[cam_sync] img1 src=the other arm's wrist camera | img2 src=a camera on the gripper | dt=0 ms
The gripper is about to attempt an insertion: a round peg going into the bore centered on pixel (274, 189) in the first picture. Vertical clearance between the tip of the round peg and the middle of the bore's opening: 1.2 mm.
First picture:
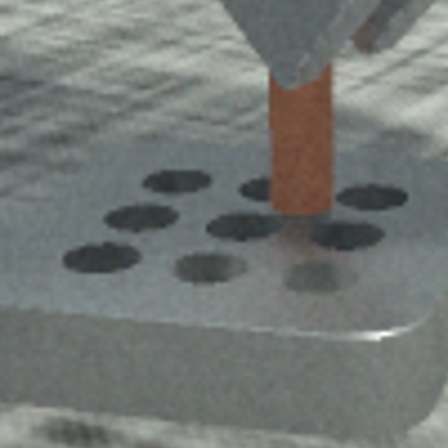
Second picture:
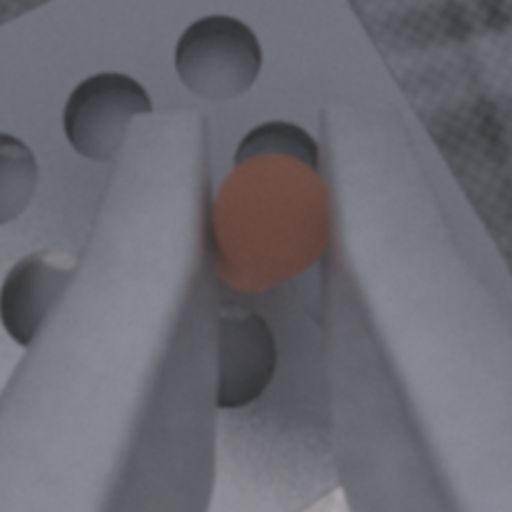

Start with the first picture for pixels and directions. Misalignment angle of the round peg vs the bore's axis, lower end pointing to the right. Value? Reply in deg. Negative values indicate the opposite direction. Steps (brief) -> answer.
Lower end at [302, 203]
10 mm back along its center line: [302, 138]
If it were straight, that would be at [302, 138]
The difference has a component of 0.0 px to the right
At about 6.97 px/mm, that's 0.0 / 6.97 = 0.0 mm
Its rear end leans asin(0.0 / 10) = 0° that way
=> 0
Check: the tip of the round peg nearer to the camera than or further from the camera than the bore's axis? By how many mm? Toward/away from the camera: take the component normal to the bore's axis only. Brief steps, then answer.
Lower end at [302, 203], bore at [274, 189]
Gap along the axis ≈ 1.2 mm
Pushed straight in, it lands at [302, 211]
Its miss has a component of 22.4 px nearer to the camera
Scale that way ≈ 2.44 px/mm
Offset = 22.4 / 2.44 = 9.2 mm
=> 9.2 mm nearer
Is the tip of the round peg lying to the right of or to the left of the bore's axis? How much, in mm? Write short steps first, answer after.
Lower end at [302, 203], bore at [274, 189]
Gap along the axis ≈ 1.2 mm
Pushed straight in, it lands at [302, 211]
Its miss has a component of 28.4 px to the right
Scale that way ≈ 6.8 px/mm
Offset = 28.4 / 6.8 = 4.2 mm
=> 4.2 mm right
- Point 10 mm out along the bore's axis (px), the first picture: [273, 126]
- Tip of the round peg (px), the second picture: [250, 249]
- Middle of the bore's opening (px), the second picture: [278, 166]
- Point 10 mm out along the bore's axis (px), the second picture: [284, 154]
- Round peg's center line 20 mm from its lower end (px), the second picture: [258, 237]
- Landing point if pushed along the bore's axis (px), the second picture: [250, 250]
